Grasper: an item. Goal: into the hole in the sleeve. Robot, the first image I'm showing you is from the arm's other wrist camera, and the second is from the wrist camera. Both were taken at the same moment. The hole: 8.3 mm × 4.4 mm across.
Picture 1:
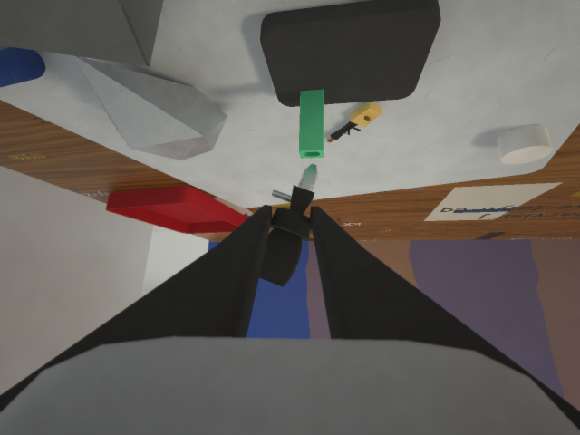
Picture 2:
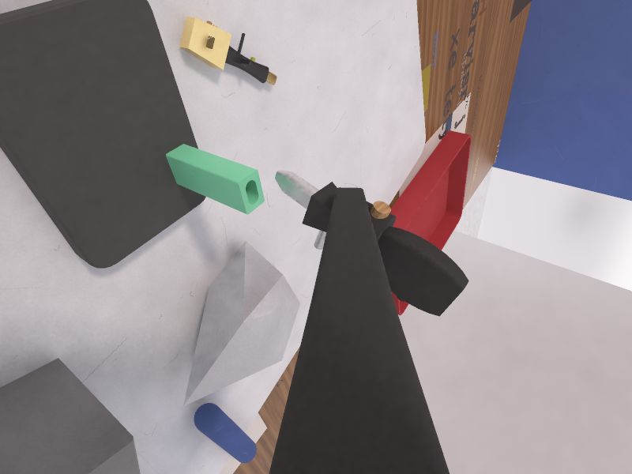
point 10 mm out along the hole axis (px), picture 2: [276, 202]
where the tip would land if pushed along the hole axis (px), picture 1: [314, 163]
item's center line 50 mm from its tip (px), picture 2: [408, 267]
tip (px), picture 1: [314, 164]
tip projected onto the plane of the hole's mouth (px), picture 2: [275, 174]

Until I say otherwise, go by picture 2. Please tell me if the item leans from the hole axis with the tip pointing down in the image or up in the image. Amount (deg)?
up, 14°

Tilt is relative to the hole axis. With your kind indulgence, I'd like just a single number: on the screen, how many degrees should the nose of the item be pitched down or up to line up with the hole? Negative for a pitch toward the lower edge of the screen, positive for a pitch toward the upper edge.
-14°
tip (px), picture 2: [277, 174]

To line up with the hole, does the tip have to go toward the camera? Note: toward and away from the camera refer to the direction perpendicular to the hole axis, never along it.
yes

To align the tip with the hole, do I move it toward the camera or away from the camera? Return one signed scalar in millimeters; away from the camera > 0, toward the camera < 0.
-7.7
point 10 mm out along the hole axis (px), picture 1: [311, 172]
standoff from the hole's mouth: 0.7 mm
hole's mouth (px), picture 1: [311, 154]

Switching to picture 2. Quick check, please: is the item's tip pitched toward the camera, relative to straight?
Yes

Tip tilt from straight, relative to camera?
13° toward the camera.

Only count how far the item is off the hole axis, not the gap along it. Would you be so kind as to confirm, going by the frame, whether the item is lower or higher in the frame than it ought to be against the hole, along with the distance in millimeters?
Higher, 7.9 mm
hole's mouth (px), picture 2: [252, 192]
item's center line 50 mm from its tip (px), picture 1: [280, 252]
